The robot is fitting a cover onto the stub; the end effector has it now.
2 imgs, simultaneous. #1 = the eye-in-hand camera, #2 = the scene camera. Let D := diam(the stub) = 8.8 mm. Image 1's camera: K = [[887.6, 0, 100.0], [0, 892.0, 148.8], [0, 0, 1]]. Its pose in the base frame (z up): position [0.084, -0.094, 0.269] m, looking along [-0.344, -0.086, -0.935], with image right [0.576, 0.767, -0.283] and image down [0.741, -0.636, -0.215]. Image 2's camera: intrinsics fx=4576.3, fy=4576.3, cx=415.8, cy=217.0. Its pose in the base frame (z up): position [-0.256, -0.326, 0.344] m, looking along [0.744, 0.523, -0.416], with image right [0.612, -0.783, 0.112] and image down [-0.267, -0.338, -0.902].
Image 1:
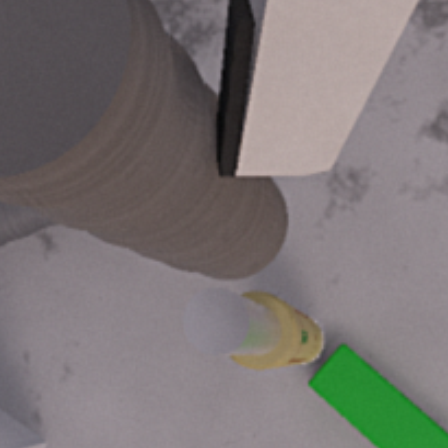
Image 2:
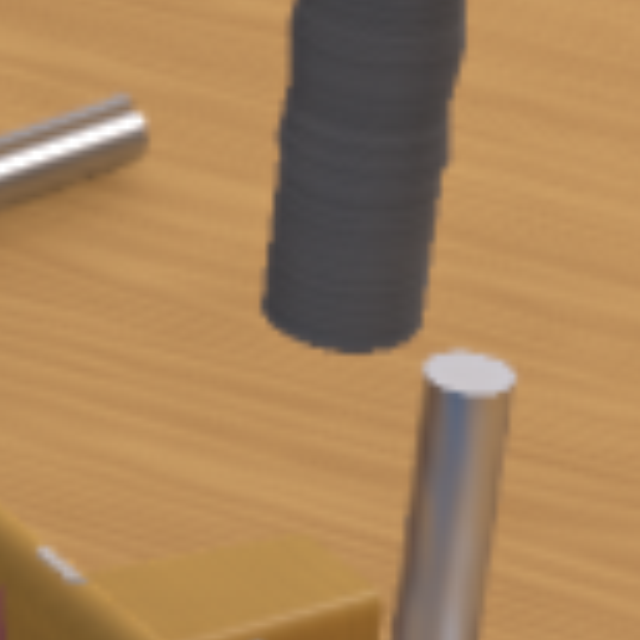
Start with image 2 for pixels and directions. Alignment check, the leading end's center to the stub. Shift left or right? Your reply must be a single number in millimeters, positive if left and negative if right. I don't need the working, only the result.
-12.8

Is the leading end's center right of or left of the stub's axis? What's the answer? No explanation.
left

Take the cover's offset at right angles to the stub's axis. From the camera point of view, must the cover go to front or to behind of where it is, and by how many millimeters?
To behind, 1.2 mm

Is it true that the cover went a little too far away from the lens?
No

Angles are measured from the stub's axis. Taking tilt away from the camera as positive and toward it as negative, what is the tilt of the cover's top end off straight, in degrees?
-2°

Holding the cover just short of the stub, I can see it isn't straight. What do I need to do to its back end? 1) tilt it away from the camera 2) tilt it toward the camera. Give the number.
1
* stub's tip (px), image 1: (215, 320)
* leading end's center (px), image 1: (228, 220)
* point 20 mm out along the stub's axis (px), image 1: (186, 314)
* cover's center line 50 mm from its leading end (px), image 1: (111, 130)
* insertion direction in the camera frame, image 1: [0.28, 0.21, 0.93]
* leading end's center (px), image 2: (341, 315)
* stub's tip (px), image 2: (469, 373)
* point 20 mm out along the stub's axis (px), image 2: (494, 183)
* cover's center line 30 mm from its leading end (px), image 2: (378, 29)
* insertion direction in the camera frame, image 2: [-0.11, 0.90, 0.42]
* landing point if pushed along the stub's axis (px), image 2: (336, 362)
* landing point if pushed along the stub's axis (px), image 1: (233, 225)
